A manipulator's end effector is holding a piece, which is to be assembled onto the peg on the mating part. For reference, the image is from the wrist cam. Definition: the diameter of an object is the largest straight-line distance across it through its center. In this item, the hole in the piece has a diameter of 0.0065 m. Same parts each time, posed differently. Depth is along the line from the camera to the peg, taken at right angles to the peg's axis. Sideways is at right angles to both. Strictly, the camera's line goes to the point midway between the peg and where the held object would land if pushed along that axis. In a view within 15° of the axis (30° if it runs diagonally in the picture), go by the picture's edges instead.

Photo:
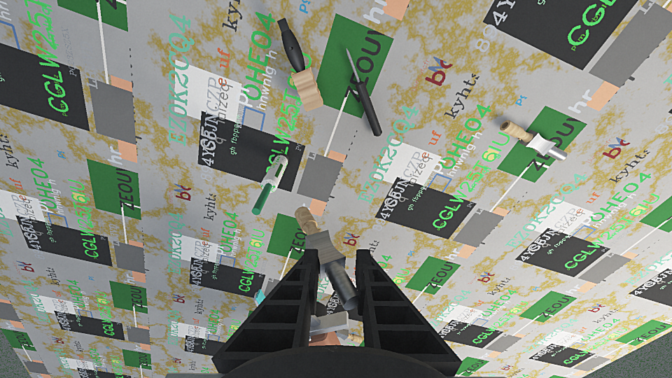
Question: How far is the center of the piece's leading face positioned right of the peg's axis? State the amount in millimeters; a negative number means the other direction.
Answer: 30

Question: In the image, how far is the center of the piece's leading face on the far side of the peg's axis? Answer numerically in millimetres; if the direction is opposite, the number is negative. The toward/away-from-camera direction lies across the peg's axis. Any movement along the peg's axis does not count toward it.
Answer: -14

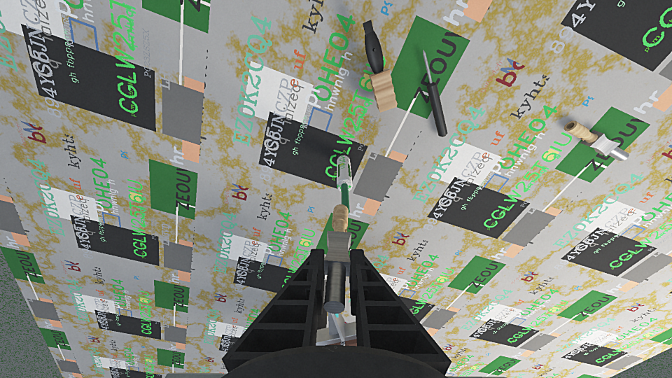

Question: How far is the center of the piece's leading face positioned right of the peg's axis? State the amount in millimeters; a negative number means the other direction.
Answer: -4

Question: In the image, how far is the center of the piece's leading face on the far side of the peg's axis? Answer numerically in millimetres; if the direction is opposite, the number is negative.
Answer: -1

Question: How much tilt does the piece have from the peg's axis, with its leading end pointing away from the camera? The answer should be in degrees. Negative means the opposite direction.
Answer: -0.1

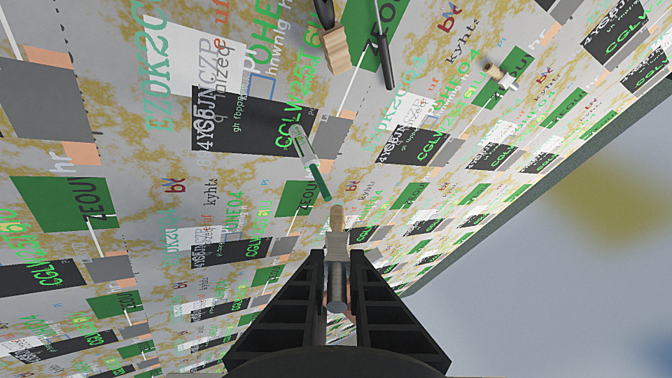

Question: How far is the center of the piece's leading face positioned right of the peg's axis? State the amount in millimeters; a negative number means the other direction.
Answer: 3

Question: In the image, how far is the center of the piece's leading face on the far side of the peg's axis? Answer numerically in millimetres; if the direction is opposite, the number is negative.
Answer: 5

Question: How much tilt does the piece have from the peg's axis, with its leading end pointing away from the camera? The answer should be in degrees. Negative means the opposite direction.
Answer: 25.1

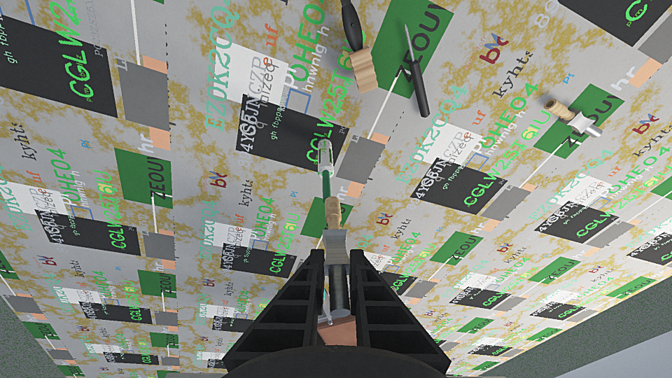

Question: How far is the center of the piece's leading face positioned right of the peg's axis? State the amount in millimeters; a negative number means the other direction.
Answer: 4

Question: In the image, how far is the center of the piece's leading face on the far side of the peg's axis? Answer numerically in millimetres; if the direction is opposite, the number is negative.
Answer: -1

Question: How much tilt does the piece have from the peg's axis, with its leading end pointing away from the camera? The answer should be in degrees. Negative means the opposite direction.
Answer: -4.1

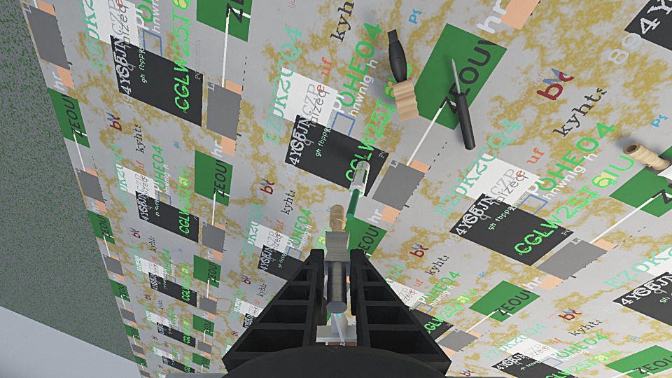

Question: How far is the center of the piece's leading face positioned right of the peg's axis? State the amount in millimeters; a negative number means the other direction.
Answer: -10

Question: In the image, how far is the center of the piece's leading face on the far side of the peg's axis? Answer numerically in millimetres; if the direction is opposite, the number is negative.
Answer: -5

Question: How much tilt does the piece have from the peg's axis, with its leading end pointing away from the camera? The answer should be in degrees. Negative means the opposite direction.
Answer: 2.9

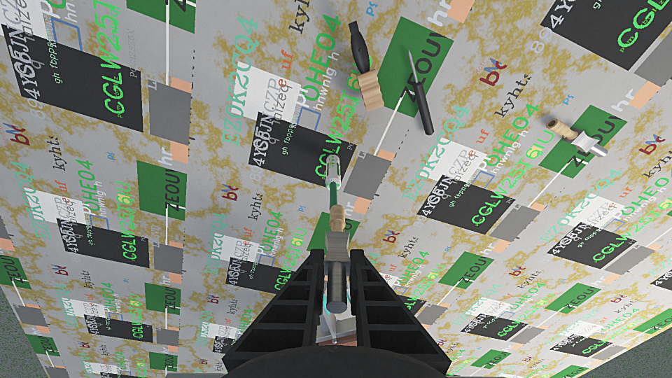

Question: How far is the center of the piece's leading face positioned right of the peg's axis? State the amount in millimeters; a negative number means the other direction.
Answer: 3

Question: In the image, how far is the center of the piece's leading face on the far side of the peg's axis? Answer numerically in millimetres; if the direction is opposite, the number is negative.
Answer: -1

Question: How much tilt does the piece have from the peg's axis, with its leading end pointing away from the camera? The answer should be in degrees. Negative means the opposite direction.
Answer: 0.1

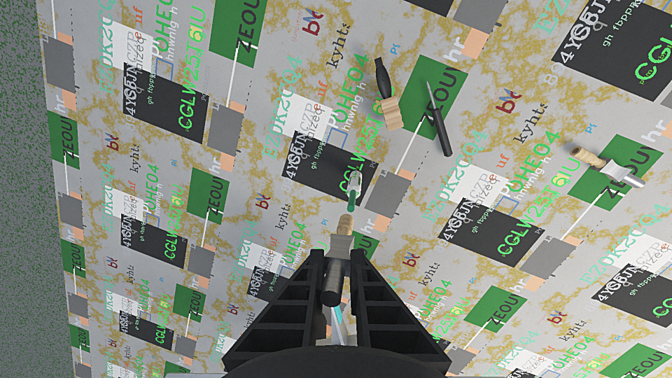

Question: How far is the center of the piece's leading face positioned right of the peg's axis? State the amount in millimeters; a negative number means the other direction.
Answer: -2

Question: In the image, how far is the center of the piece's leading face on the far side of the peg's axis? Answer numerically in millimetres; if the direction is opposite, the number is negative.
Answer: 0

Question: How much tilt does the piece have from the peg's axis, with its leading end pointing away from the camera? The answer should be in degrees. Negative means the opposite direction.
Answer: 0.0

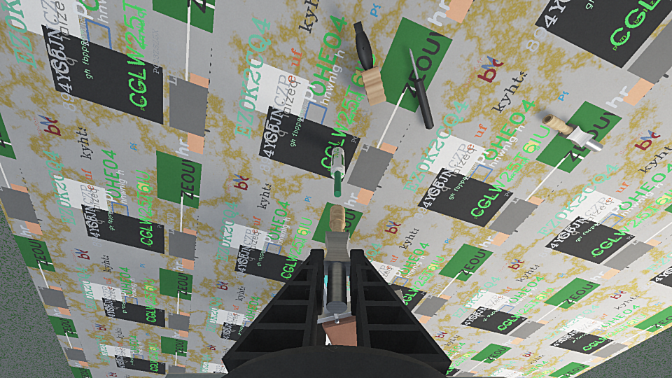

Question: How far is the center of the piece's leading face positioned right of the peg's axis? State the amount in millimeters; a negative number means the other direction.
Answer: 0

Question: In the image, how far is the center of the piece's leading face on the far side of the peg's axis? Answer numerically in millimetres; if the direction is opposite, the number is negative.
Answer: 0

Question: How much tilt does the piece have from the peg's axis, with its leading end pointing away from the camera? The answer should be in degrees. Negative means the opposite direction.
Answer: 0.0
